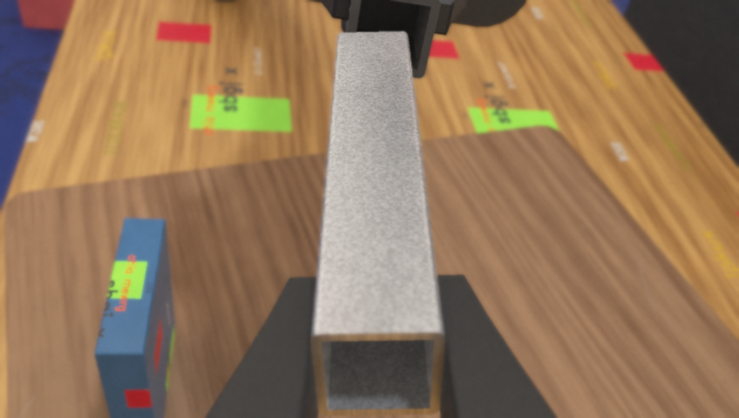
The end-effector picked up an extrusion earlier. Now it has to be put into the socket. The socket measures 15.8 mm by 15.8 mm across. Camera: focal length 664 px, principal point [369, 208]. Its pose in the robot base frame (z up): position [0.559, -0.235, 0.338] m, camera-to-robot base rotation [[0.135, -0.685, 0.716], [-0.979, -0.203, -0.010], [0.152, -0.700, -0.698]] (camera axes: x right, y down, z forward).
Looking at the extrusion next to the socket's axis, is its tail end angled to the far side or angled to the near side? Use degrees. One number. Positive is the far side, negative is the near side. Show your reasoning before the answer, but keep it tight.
Tip at [373, 65]
50 mm back along its center line: [375, 202]
If it were straight, that would be at [372, 202]
The difference has a component of 0.3 px to the far side
At about 5.06 px/mm, that's 0.3 / 5.06 = 0.1 mm
Its tail end leans asin(0.1 / 50) = 0° that way
So: 0

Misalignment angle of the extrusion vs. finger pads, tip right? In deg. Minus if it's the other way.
0

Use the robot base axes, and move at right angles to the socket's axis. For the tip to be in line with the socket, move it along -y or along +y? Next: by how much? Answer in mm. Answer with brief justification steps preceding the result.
Move right ≈ 4.1 mm, along [0.13, -0.97, 0.18]
Move to the far side ≈ -1.7 mm, along [-0.11, -0.20, -0.97]
y: 4.1 × -0.97 + -1.7 × -0.2 = -3.6 mm
So: -y, 3.6 mm

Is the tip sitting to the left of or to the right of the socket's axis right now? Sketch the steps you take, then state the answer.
Tip at [373, 65], socket at [390, 34]
Gap along the axis ≈ 12.3 mm
Pushed straight in, it lands at [373, 42]
Its miss has a component of 17.5 px left
Scale that way ≈ 4.32 px/mm
Offset = 17.5 / 4.32 = 4.1 mm
So: Left

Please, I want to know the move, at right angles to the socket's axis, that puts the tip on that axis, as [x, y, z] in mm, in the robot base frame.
[0.7, -3.6, 2.4]

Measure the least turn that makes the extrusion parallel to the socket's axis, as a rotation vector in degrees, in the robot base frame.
[0, 0, -1]

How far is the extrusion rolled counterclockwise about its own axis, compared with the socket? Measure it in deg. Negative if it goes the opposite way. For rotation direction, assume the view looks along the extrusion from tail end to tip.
10

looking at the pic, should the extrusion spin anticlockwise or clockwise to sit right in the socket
clockwise

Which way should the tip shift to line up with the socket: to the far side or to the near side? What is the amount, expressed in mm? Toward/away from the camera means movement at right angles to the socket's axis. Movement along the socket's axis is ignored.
Near side, 1.7 mm
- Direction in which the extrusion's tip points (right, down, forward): [0.00, -0.61, 0.79]
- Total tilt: 1°
